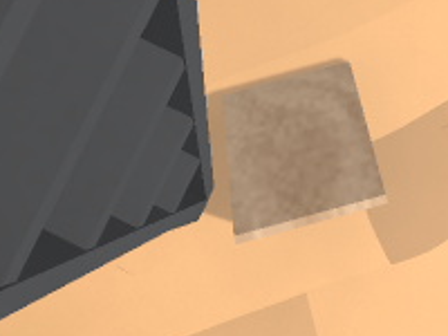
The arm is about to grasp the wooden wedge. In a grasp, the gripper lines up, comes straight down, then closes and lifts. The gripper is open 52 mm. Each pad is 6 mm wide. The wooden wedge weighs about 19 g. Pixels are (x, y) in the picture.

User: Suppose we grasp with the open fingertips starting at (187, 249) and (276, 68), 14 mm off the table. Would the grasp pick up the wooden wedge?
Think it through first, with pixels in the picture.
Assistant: Way in: clear.
The fingers overlap it by 11 mm from their tips.
They meet a corner or a slope.
That's too steep for friction to hold.
Answer: No
